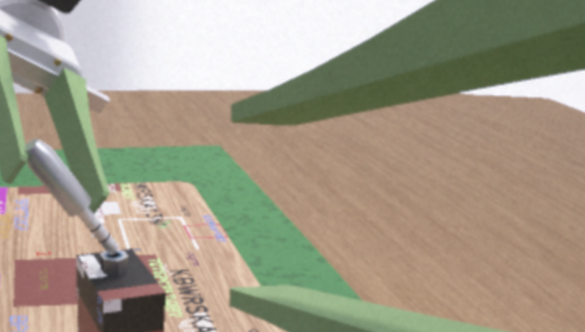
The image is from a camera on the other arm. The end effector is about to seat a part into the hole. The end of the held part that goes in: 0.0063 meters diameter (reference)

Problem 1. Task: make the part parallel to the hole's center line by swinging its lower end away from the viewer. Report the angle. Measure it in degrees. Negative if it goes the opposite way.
-13
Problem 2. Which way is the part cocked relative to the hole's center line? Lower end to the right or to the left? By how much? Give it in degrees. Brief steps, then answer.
Lower end at (114, 250)
50 mm back along its center line: (53, 174)
If it were straight, that would be at (115, 149)
The difference has a component of 60.6 px to the left
At about 2.25 px/mm, that's 60.6 / 2.25 = 26.9 mm
Its rear end leans asin(26.9 / 50) = 33° that way, so its lower end points to the right
Answer: 33° right
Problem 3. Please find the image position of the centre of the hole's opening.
(113, 255)
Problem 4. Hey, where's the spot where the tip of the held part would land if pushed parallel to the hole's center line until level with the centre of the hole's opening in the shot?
(114, 255)
